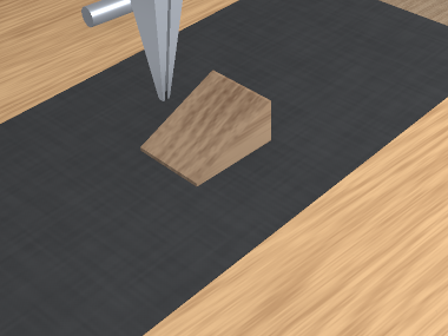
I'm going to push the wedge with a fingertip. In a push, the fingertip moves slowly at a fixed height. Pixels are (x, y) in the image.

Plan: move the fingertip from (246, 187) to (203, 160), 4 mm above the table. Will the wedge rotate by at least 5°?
Yes
